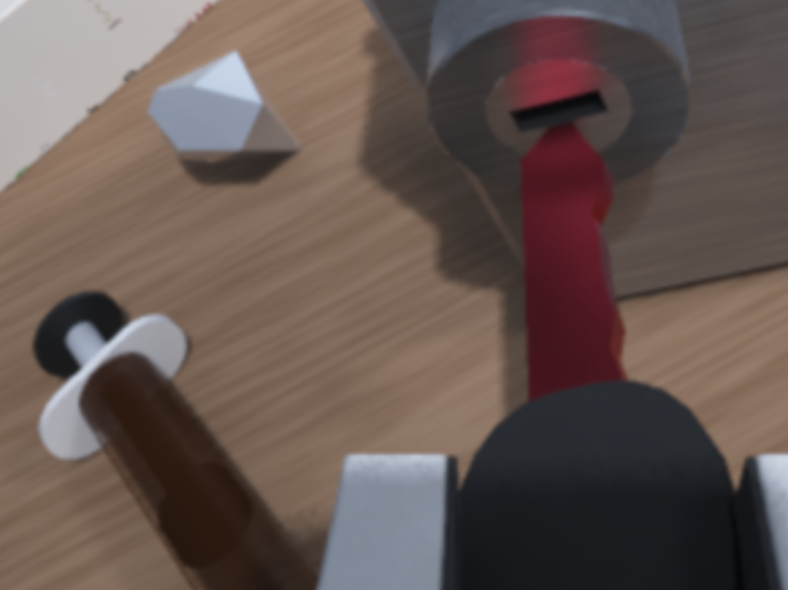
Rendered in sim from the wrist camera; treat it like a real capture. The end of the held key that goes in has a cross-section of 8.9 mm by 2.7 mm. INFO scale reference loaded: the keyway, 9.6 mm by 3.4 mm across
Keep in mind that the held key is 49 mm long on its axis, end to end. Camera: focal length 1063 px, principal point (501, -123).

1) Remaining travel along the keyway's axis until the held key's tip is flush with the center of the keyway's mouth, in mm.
0.7 mm

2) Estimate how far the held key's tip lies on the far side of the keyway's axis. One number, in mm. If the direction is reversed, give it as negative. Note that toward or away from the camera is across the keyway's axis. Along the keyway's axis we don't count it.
2.5

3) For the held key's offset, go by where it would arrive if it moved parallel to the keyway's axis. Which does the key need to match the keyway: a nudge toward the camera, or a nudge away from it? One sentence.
It needs a nudge toward the camera.

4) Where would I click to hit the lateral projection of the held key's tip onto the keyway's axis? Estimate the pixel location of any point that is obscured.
(558, 116)

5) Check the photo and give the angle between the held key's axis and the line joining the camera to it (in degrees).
52

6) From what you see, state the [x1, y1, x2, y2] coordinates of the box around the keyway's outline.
[508, 88, 608, 132]

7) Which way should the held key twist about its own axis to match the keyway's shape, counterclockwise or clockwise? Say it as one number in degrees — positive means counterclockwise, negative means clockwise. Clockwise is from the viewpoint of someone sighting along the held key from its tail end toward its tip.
-3

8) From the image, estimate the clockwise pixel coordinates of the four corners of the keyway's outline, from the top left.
(508, 111), (598, 88), (608, 111), (520, 132)

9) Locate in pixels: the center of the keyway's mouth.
(558, 111)

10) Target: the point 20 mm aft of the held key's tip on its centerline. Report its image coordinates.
(578, 316)

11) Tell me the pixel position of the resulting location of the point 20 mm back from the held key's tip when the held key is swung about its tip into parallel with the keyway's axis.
(573, 310)

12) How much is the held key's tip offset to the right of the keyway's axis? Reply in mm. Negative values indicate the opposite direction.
0.5

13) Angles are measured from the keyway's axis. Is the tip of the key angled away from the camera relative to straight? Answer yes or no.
no

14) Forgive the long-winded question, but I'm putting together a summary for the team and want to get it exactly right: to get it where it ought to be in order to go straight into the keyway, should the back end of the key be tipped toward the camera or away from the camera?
Toward

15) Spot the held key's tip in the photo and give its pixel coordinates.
(564, 132)
